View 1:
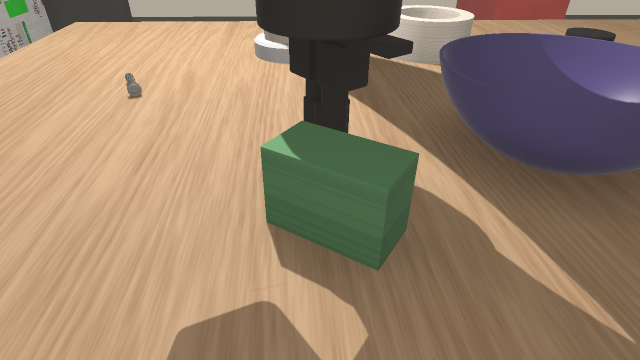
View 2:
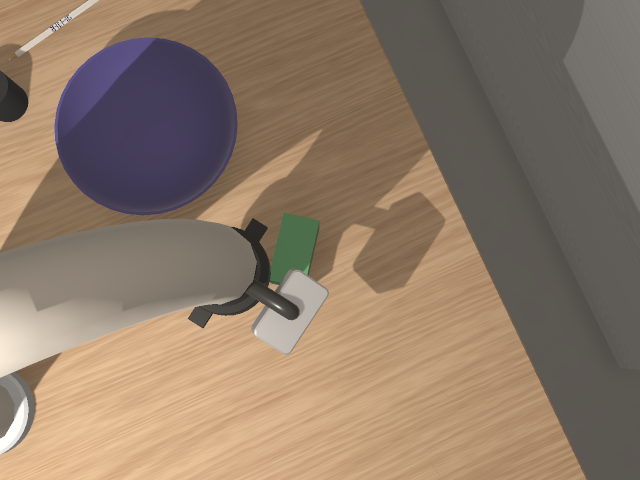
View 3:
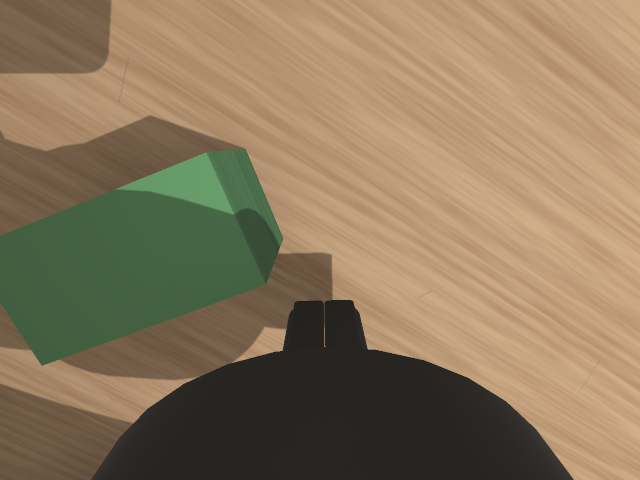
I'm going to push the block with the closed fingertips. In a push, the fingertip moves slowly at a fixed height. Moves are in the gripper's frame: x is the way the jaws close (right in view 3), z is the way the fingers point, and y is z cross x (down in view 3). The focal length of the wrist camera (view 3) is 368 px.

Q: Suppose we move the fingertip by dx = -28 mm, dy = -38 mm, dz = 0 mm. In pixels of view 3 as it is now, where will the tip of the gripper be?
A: [240, 228]

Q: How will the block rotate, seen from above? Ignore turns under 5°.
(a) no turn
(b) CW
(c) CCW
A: c
